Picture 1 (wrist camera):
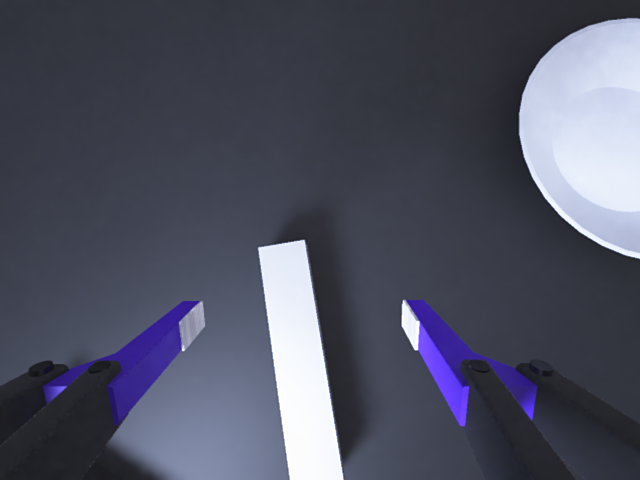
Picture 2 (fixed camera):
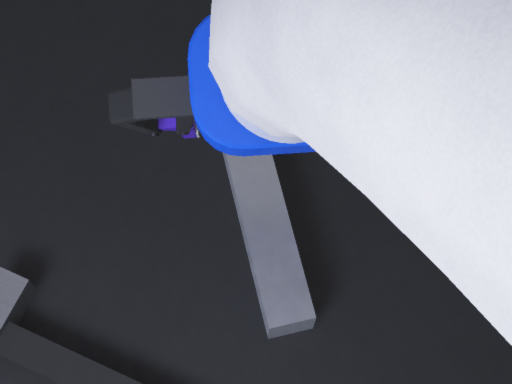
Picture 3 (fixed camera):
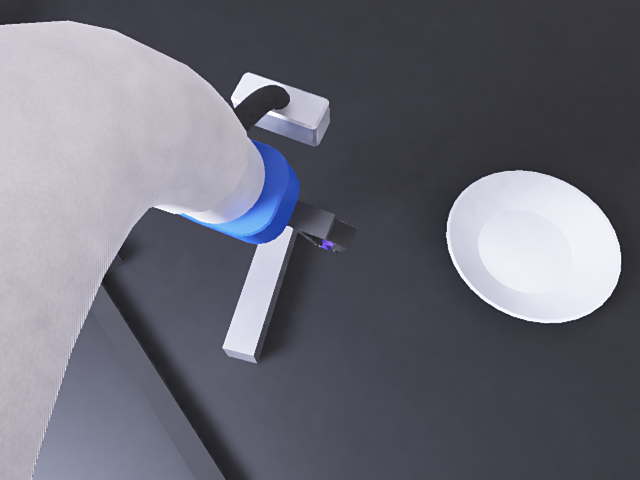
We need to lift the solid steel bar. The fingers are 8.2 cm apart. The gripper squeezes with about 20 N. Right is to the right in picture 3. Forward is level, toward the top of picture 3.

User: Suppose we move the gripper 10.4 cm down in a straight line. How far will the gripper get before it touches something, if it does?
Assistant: About 7.8 cm
